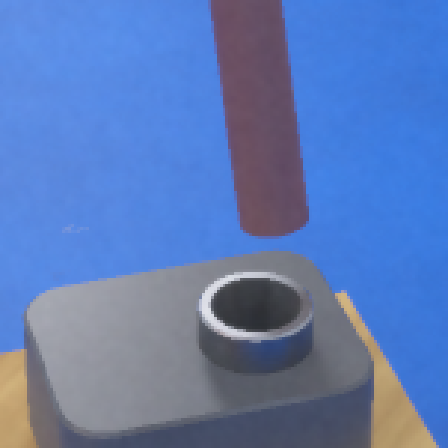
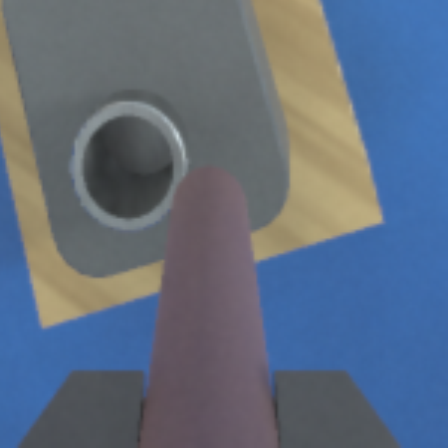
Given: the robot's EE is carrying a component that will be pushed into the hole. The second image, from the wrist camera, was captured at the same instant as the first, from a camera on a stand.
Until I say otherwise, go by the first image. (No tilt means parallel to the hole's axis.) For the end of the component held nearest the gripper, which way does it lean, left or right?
left

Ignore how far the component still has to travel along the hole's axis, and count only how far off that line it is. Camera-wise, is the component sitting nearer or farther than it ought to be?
farther

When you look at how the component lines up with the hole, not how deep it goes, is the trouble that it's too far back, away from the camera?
Yes

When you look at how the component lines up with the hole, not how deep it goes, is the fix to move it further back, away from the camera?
No

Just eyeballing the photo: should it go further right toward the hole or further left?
It should go further left.

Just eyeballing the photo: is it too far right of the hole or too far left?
It's too far right.

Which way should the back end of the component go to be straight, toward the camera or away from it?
Toward the camera, by 4°.

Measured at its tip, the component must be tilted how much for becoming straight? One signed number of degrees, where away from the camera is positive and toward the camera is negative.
+4°
